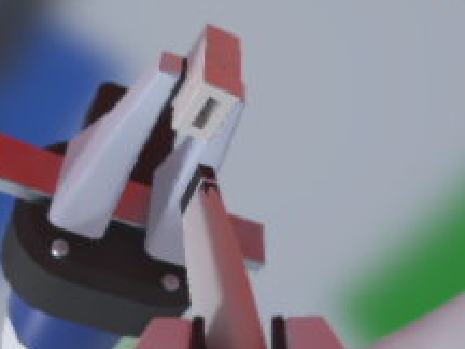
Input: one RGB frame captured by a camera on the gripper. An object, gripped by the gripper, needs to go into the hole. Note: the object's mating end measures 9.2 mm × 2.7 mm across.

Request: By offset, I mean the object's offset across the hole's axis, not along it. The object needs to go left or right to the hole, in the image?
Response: Right

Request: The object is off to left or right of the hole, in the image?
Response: Left

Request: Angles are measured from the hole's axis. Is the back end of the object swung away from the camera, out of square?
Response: No

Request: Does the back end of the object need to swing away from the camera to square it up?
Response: Yes

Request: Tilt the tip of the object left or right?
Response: Right

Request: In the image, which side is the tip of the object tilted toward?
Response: Left

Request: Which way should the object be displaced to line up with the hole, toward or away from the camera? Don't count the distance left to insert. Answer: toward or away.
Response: away
